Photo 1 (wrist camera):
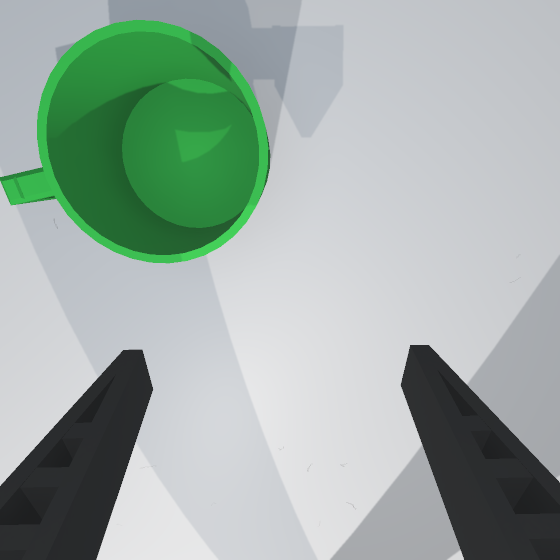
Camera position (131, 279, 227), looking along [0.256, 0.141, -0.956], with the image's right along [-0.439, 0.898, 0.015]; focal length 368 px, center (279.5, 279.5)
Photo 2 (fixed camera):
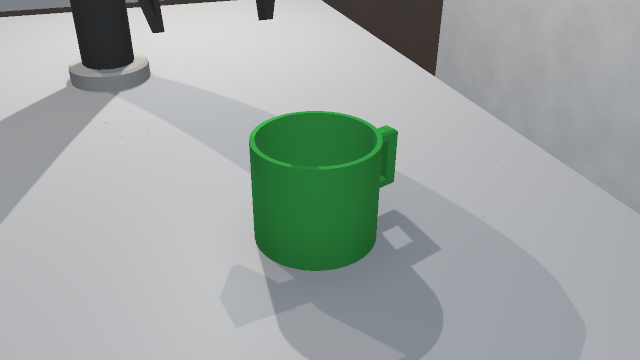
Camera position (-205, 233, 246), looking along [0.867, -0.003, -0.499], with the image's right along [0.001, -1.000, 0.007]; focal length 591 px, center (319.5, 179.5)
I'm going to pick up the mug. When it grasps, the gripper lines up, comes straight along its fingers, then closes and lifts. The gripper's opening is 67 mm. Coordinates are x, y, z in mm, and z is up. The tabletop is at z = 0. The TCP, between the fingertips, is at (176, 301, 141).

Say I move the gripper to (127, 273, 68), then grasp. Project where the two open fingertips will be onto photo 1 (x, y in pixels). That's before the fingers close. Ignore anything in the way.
(183, 150) and (348, 148)

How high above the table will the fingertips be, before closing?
68 mm

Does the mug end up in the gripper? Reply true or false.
true

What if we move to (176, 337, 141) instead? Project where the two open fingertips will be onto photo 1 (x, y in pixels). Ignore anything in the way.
(271, 419) and (514, 415)

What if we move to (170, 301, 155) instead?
(138, 379) and (441, 374)

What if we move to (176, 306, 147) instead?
(159, 388) and (428, 384)
